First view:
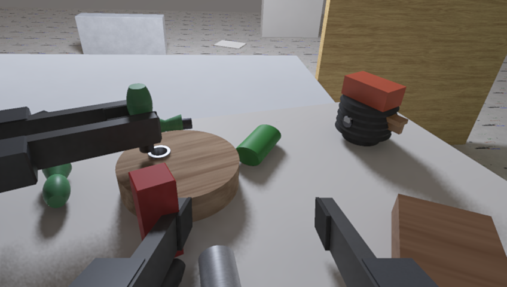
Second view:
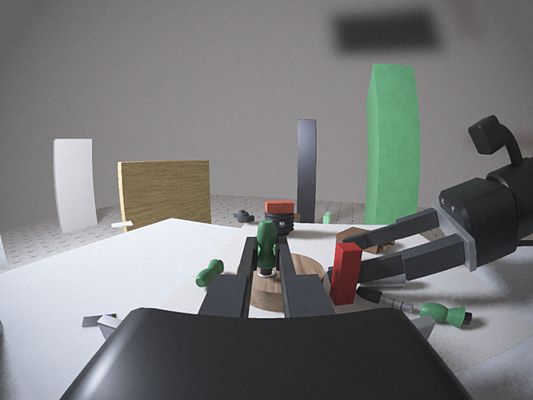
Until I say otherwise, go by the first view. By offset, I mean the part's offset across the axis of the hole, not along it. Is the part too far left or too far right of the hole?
left
